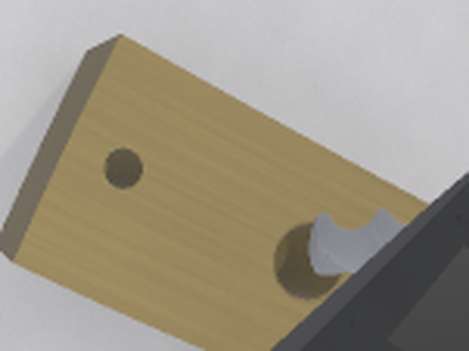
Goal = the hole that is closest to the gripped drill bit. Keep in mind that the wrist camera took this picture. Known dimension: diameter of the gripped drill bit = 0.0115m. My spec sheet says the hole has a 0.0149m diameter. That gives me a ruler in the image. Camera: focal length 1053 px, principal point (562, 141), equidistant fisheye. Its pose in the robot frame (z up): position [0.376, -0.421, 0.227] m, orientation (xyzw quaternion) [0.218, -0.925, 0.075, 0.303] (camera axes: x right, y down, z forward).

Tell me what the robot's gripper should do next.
Tilt the gripped drill bit's rear end 3° down in the image and 5° away from the camera, pivoting on its leading end. Shift the gripped drill bit 3.9 mm down in the image and 3.8 mm away from the camera. Then guide it straight in.
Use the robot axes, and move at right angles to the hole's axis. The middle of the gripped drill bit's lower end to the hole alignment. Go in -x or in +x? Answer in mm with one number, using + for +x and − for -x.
-4.6
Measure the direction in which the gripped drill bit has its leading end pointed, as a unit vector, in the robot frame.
[-0.10, 0.04, -0.99]
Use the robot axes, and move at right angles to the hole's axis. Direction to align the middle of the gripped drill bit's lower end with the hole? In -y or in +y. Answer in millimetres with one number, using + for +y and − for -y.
3.0
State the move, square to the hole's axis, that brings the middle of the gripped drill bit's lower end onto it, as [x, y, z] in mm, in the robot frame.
[-4.6, 3.0, 0.0]
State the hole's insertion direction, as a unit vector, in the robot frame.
[0.00, 0.00, -1.00]
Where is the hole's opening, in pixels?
(310, 262)
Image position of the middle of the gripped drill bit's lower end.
(322, 244)
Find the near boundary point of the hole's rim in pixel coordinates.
(276, 254)
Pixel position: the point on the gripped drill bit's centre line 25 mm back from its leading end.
(372, 244)
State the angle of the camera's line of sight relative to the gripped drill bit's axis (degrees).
19°
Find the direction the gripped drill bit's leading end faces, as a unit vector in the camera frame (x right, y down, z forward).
[-0.53, 0.08, 0.84]
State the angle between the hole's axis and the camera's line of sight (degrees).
23°
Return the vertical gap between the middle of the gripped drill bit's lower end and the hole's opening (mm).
12.6 mm
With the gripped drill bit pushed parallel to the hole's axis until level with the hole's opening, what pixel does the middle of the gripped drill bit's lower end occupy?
(297, 238)
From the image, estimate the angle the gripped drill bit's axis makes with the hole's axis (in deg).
6°
